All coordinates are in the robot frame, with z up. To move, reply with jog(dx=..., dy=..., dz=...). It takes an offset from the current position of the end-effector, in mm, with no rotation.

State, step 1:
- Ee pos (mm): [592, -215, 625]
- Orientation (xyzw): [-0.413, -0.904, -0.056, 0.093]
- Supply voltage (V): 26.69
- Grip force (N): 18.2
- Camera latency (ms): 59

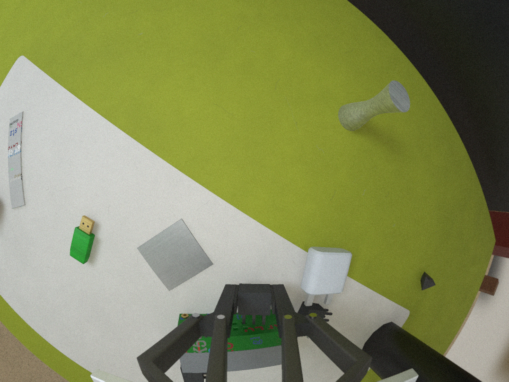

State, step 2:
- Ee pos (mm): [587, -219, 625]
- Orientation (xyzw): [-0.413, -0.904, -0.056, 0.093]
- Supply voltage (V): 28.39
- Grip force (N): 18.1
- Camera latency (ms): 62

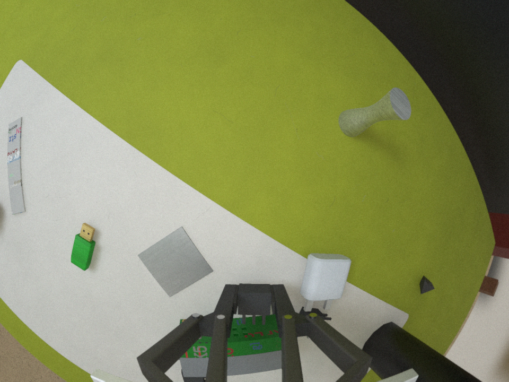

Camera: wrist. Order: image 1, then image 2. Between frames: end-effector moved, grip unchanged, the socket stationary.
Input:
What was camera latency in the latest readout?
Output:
62 ms
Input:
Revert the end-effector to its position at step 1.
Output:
jog(dx=5, dy=4, dz=0)
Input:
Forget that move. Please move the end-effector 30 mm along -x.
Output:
jog(dx=-30, dy=0, dz=0)
